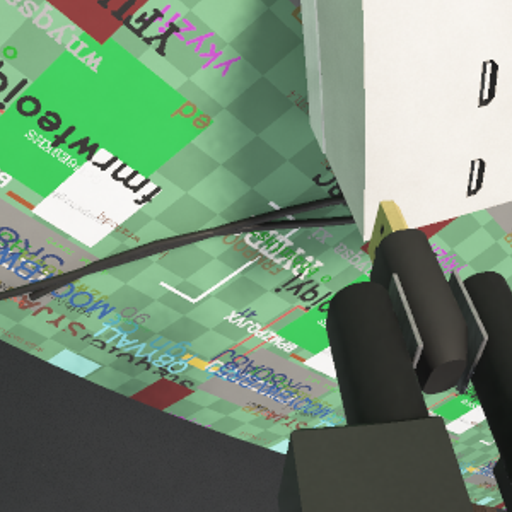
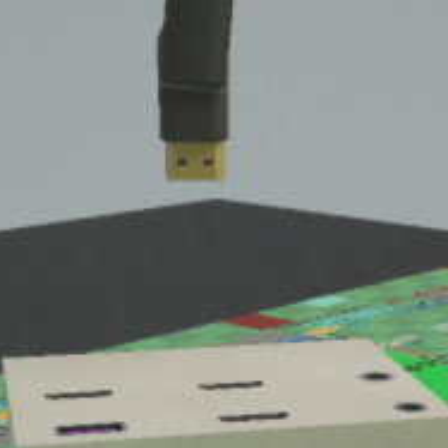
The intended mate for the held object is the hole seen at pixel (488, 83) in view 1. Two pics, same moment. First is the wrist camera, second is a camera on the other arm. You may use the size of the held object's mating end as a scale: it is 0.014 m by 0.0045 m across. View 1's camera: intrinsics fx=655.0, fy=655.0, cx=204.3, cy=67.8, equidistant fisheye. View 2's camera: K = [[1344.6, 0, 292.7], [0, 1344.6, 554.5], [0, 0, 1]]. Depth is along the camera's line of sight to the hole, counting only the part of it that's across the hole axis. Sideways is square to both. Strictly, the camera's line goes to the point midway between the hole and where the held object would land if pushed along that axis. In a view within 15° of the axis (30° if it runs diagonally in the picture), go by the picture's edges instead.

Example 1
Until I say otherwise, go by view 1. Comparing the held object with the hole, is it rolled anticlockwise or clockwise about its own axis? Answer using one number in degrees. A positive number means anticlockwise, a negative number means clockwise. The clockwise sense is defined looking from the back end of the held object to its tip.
-9.7
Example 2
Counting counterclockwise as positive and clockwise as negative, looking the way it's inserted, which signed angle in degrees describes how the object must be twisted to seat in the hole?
9.7°
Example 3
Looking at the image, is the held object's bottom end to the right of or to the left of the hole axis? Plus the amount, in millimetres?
38 mm left
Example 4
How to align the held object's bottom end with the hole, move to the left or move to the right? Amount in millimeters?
38 mm right
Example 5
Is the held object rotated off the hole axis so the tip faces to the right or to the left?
Right
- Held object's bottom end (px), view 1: (383, 225)
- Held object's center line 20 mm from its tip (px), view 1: (414, 300)
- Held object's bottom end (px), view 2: (195, 180)
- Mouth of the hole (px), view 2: (231, 385)
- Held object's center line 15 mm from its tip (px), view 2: (194, 113)
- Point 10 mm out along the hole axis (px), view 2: (230, 341)
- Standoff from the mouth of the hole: 38 mm
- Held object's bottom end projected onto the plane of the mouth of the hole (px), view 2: (199, 338)
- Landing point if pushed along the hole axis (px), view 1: (330, 117)
